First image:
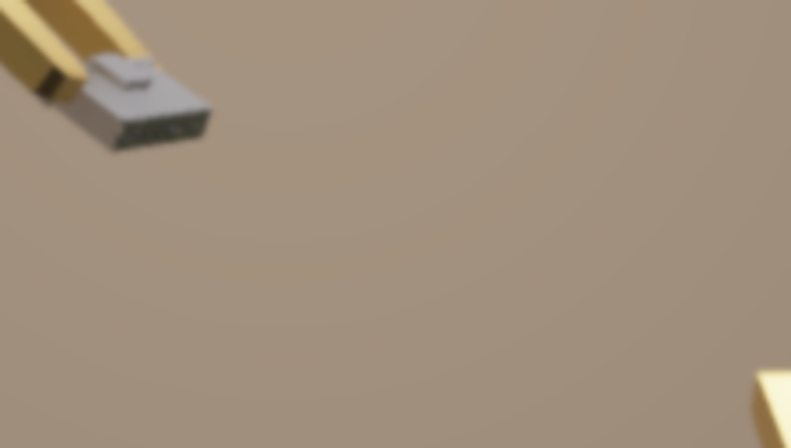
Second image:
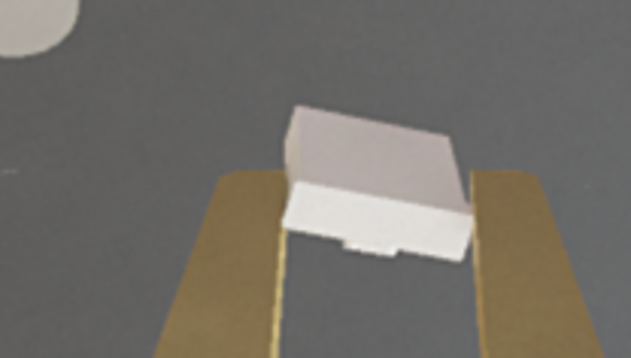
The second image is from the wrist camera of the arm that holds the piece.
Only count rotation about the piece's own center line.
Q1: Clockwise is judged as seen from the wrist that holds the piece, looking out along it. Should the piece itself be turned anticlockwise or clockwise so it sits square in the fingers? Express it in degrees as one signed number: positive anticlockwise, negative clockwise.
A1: 16.5
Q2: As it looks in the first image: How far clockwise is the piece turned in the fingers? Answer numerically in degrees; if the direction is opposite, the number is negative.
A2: -16.5
